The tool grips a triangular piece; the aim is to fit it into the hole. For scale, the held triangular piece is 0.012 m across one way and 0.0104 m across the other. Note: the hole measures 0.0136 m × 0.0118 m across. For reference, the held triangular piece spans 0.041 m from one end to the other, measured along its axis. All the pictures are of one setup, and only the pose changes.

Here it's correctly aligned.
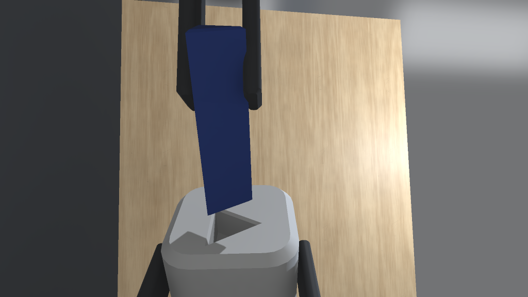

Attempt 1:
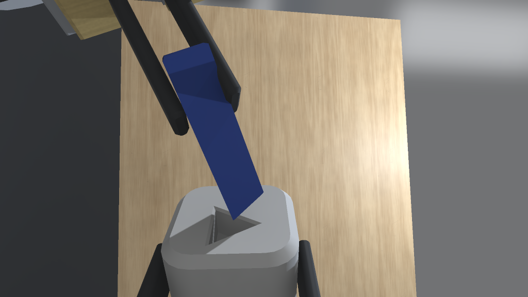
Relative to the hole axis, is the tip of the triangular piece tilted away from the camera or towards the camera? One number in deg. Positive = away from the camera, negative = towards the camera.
-3
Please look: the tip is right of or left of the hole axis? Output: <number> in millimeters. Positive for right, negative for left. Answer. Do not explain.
4
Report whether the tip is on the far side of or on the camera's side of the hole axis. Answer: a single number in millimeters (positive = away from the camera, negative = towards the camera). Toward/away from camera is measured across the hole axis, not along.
3
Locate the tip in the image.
(240, 204)

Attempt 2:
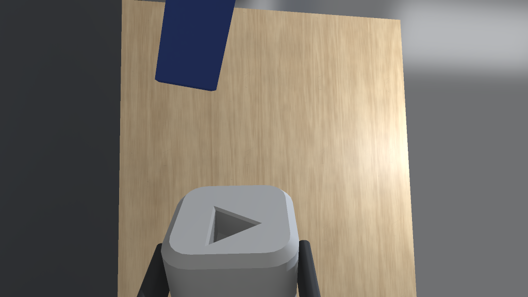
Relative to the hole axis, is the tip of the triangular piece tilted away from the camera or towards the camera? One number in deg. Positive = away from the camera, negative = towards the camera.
-1
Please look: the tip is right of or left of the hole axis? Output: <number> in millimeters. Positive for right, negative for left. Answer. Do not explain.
-6
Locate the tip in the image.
(183, 82)

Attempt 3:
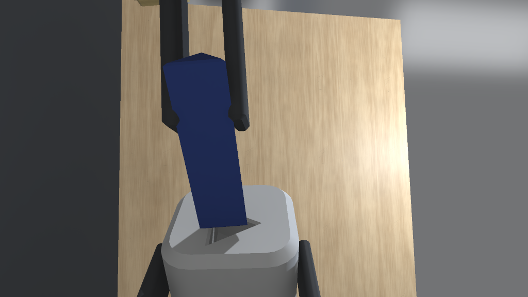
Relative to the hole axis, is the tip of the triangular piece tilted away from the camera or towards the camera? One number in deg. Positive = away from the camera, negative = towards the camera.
0
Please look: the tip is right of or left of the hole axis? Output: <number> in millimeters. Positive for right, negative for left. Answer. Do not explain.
0
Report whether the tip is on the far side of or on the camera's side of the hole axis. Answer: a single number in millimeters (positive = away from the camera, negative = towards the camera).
0
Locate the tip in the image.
(225, 219)

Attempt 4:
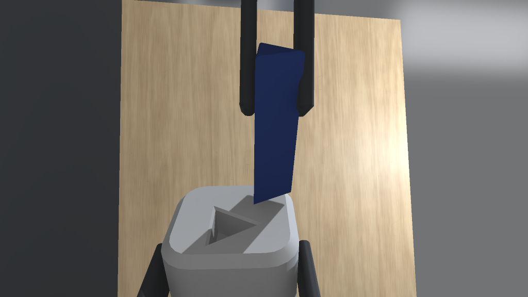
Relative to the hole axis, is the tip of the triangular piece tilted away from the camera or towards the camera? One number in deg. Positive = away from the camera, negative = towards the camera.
8
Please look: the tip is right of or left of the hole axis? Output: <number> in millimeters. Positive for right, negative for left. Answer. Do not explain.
12
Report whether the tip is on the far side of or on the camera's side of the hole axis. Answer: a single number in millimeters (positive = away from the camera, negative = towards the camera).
10
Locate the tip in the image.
(267, 192)

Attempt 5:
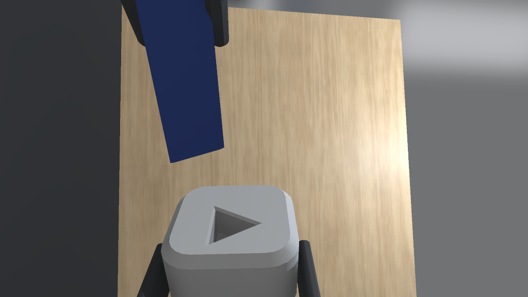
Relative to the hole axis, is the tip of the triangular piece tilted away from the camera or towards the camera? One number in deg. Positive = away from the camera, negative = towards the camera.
6
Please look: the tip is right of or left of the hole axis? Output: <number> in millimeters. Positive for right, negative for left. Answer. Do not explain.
-6
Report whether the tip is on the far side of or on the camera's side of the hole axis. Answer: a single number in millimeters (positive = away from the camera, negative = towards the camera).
-1
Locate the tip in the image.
(193, 149)

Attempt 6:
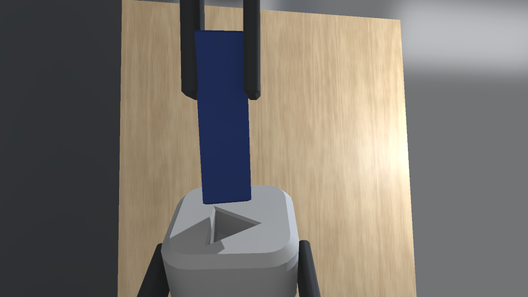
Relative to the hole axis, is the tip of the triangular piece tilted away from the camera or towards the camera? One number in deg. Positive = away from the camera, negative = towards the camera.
-18
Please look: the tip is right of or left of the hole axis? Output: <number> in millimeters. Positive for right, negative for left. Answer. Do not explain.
0
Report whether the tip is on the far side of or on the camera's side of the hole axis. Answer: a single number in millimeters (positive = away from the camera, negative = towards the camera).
2
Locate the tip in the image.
(226, 199)

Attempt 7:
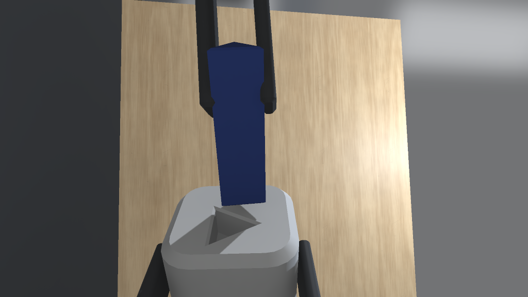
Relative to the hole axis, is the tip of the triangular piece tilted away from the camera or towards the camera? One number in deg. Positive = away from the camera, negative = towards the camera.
0
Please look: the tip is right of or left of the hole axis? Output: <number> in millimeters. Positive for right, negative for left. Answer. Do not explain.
5
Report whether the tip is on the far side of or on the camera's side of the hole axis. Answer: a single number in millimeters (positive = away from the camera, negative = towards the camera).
7
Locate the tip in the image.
(243, 198)
